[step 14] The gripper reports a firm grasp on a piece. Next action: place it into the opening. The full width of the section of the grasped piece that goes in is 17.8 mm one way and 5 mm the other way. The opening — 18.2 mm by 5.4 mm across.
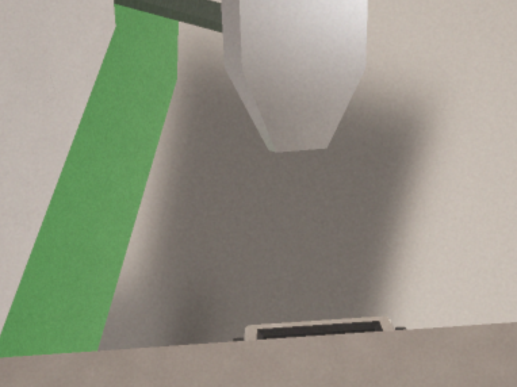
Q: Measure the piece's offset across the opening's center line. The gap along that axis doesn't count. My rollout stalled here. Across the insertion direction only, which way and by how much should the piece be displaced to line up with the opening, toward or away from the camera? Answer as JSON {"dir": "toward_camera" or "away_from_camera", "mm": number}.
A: {"dir": "away_from_camera", "mm": 3.4}

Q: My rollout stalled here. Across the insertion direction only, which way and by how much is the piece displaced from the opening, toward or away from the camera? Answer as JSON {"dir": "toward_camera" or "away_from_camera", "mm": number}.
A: {"dir": "toward_camera", "mm": 3.4}

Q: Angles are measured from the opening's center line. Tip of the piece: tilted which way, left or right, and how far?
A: 2.4° to the left

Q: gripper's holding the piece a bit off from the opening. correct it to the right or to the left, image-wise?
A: to the right
